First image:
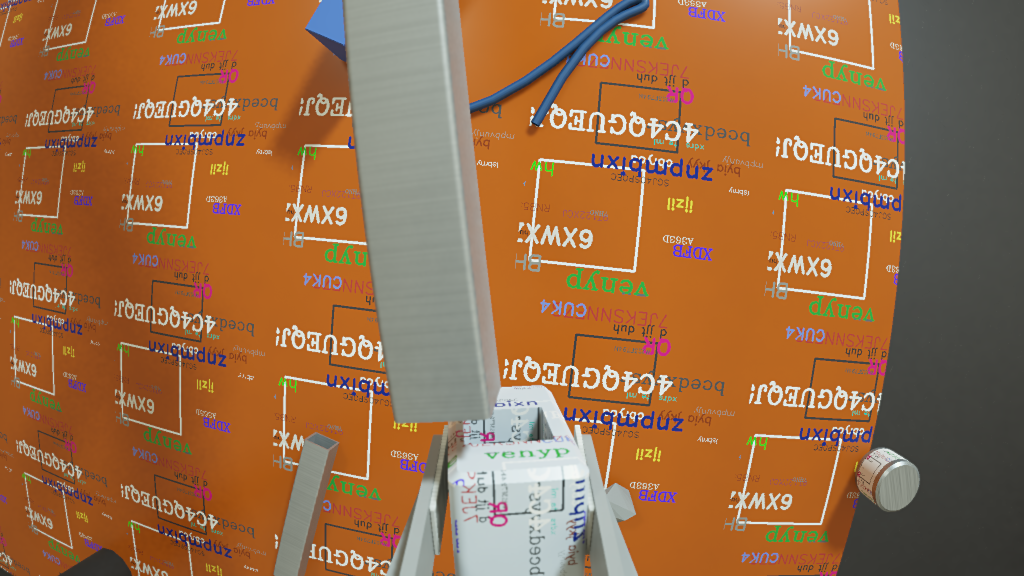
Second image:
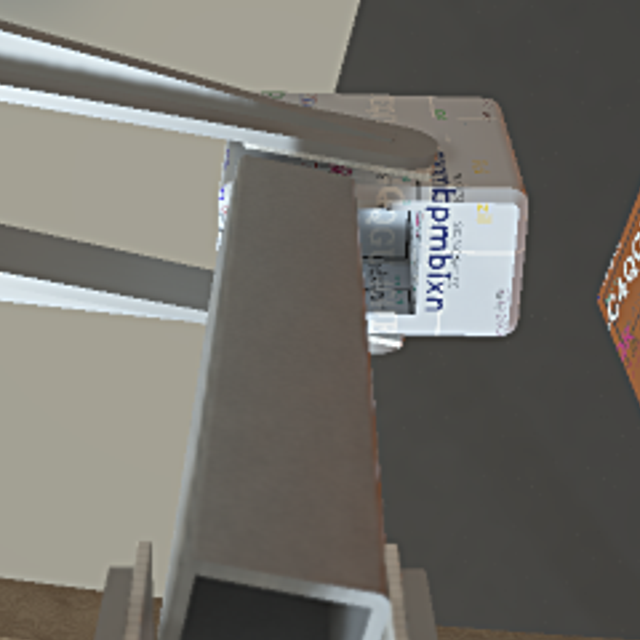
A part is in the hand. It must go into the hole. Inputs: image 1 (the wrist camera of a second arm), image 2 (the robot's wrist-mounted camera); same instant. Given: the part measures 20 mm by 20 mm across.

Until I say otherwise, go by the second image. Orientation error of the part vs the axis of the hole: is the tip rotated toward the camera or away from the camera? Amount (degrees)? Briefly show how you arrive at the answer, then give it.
If it were straight, the part would be seen about 25° from end-on
It's seen about 20° from end-on
Its rear end leans 25 - 20 = 5° toward the camera, so its tip points away from the camera
So: 5 degrees away

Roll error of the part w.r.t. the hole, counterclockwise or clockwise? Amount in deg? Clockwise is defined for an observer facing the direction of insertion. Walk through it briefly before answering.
Across its tip, its midline runs from (227, 209) to (343, 233)
Matched to the hole, that would run from (225, 219) to (345, 222)
So it's rolled about 11° clockwise
So: 11 degrees clockwise

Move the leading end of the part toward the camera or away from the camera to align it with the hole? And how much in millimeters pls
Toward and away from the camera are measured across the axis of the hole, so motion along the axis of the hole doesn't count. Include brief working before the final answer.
The second image: tip at (285, 221), hole at (361, 262)
The first image: tip at (450, 403), hole at (505, 424)
Let g be the gap along the axis, d the offset away from the second image's camera, and s the offset to the right in the second image
s ≈ -13.1 mm
In the second image it looks -7.5 mm out along the axis: 0.44 g + 0.89 d + 0.05 s = -7.5
In the first image it looks 4.8 mm out along the axis: 0.92 g + 0.05 d + 0.39 s = 4.8
Solving: g = 11.5 mm, d = -13.4 mm
So: 13.4 mm away
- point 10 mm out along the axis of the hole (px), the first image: (505, 386)
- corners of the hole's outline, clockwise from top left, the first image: (462, 411), (541, 407), (555, 439), (464, 444)
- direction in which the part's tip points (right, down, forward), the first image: [0.11, 0.98, 0.18]
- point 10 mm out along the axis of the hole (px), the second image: (363, 288)
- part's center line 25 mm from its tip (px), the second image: (283, 277)
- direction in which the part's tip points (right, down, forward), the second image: [0.04, -0.31, 0.95]
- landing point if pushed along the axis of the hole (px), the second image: (286, 193)
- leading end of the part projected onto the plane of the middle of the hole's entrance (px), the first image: (452, 451)

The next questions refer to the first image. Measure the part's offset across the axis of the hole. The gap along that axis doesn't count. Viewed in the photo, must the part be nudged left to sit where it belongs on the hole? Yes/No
No

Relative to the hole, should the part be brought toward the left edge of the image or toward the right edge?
It should be brought toward the right edge.
